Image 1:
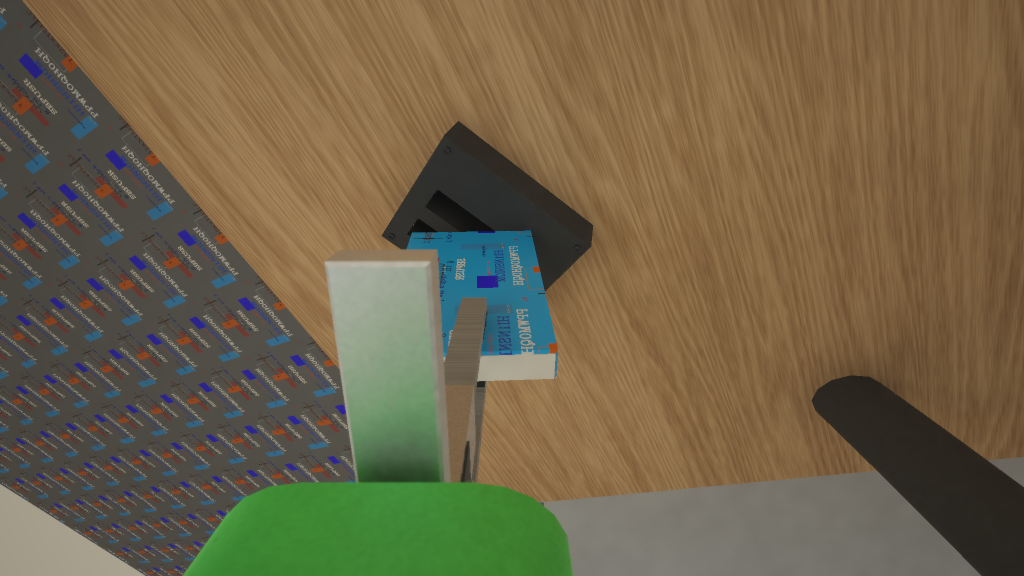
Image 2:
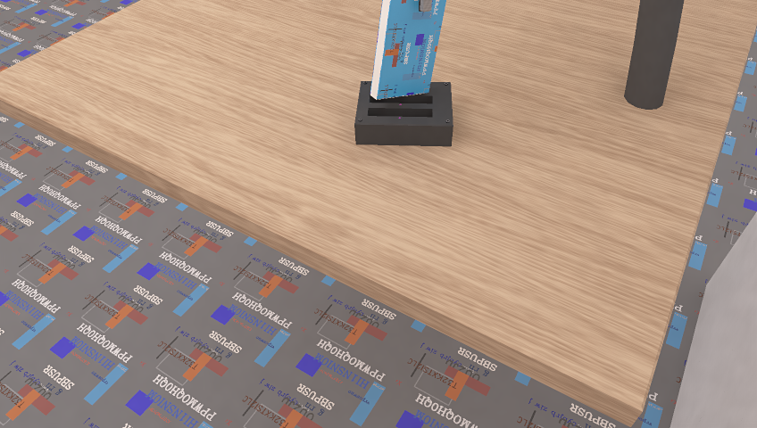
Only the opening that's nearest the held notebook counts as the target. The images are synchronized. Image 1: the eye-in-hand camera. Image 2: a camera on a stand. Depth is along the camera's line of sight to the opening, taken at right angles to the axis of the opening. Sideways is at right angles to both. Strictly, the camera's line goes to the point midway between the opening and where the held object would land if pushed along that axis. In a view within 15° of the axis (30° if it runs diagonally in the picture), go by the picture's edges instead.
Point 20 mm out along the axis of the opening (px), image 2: (400, 82)
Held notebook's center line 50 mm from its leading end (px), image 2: (407, 46)
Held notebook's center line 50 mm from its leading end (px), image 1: (470, 285)
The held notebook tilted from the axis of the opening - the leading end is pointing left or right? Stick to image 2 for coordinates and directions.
Left
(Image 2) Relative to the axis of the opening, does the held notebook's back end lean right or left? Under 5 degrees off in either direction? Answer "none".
Right
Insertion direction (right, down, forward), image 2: [0.02, 0.69, 0.72]
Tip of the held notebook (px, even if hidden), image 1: (472, 241)
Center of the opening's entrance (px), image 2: (400, 99)
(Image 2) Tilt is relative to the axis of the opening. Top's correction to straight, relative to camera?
12° toward the camera.
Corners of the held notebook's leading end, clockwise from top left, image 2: (370, 95), (421, 88), (427, 92), (376, 99)
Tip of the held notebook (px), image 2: (399, 94)
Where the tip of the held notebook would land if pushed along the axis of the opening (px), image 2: (399, 100)
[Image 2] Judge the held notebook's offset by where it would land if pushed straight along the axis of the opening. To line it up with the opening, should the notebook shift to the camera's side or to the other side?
the other side
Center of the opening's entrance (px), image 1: (479, 232)
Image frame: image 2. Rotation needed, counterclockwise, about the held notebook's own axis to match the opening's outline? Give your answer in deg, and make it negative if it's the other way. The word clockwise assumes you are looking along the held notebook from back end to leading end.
-36
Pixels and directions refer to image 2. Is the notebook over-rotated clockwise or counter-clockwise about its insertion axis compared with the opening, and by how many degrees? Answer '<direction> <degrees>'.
counter-clockwise 36
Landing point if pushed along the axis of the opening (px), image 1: (475, 234)
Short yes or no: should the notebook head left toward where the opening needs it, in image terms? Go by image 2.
No
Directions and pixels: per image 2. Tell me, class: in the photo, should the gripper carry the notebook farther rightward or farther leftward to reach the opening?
It should carry it farther rightward.
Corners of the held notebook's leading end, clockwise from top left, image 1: (413, 233), (529, 231), (529, 249), (415, 252)
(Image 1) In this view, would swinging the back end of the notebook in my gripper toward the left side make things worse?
No
